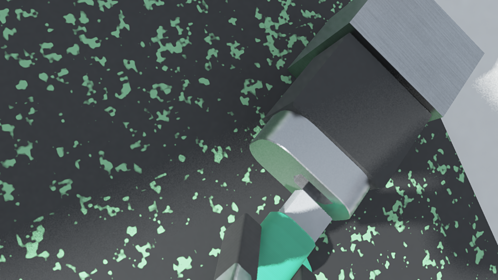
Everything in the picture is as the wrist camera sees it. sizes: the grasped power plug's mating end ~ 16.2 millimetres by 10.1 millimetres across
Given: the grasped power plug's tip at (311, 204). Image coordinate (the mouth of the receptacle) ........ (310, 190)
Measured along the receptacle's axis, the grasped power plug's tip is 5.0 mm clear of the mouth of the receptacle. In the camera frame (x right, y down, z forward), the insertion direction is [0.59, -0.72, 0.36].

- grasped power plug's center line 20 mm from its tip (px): (279, 245)
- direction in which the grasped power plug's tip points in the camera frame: [0.62, -0.71, 0.34]
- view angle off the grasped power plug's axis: 71°
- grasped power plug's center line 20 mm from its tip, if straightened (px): (281, 246)
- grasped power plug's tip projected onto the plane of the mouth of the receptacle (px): (318, 194)

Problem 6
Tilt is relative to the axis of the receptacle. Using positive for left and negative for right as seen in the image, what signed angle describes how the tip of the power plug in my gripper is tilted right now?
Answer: -2°

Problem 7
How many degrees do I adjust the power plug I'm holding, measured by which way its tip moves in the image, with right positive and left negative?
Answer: -2°

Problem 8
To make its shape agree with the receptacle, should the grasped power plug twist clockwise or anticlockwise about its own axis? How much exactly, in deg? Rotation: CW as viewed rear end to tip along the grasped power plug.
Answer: 2° anticlockwise
